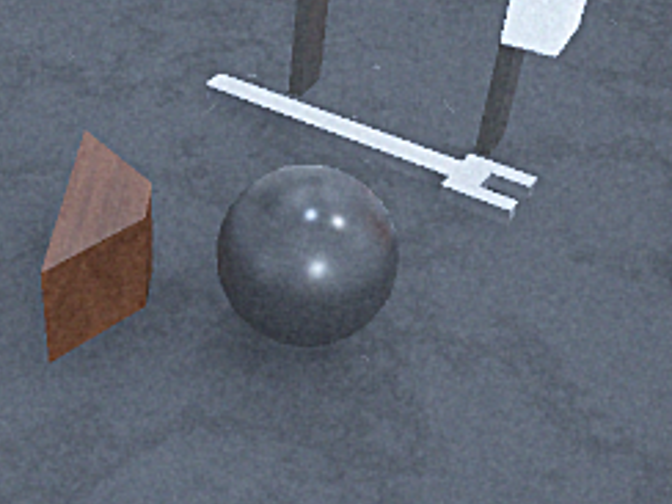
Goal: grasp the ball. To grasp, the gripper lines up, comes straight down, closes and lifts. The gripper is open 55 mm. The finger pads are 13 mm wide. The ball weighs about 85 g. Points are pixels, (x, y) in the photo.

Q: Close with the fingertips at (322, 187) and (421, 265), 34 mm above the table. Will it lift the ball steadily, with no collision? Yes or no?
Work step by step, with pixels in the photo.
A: Way in: clear.
The fingers overlap it by 20 mm from their tips.
They only catch its edge, so the first finger pushes it aside.
Answer: No
